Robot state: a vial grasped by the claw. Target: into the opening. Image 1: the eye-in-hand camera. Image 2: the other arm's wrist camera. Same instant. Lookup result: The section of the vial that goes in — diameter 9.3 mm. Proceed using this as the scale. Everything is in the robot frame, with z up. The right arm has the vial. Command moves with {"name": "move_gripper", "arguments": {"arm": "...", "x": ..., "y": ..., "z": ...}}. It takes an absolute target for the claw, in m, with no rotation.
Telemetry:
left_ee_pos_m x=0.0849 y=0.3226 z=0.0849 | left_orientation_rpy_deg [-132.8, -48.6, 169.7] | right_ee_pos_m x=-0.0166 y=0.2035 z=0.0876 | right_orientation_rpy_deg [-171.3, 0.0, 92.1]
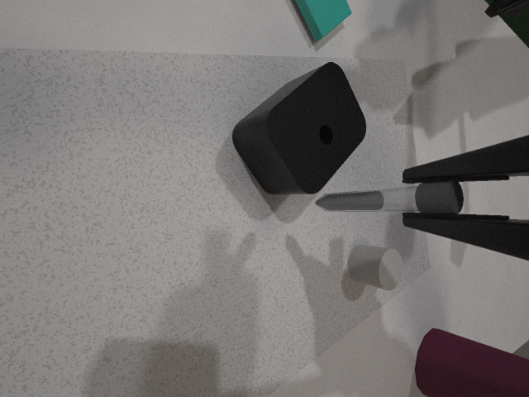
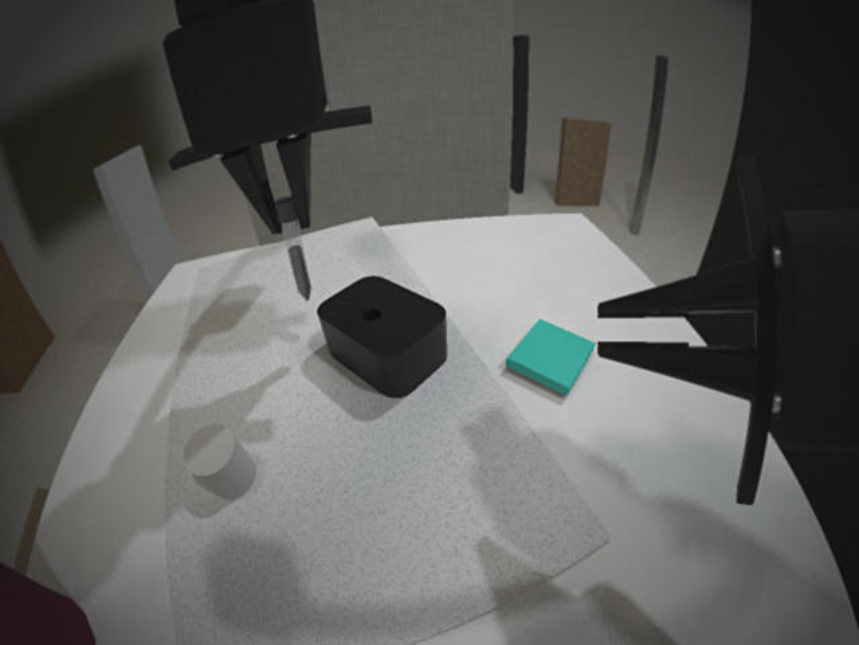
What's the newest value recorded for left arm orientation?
[-132.8, -48.6, 169.7]
